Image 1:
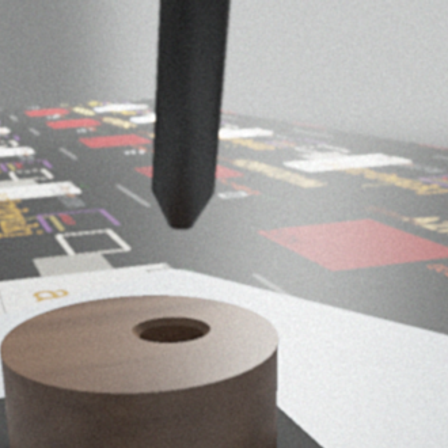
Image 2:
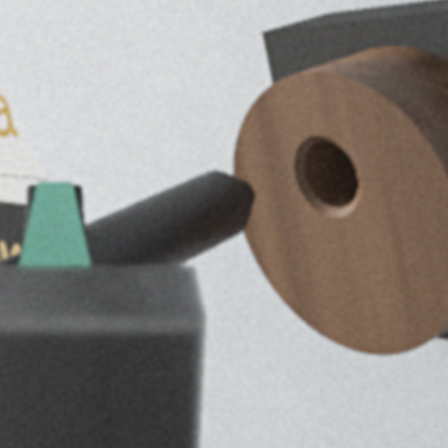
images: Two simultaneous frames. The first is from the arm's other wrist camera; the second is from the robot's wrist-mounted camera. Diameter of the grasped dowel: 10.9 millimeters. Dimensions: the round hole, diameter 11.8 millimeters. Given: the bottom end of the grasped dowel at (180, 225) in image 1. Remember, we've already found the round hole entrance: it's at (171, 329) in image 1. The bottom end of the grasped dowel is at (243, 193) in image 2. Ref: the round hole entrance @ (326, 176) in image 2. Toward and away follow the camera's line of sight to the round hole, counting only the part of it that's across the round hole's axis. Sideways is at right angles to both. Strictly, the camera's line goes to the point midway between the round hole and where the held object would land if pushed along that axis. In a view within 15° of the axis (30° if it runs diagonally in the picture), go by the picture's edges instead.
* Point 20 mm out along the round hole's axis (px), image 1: (167, 219)
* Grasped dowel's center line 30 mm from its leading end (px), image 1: (192, 44)
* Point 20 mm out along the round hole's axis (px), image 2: (243, 210)
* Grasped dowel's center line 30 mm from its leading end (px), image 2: (126, 249)
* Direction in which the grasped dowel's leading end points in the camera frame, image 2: [0.67, -0.16, 0.72]
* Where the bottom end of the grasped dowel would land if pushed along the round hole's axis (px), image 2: (321, 162)
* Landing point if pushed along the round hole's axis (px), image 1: (183, 326)

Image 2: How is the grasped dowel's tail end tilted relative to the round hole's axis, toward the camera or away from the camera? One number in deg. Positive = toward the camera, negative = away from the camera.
+11

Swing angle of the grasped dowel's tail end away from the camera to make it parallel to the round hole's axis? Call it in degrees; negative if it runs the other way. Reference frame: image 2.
+11
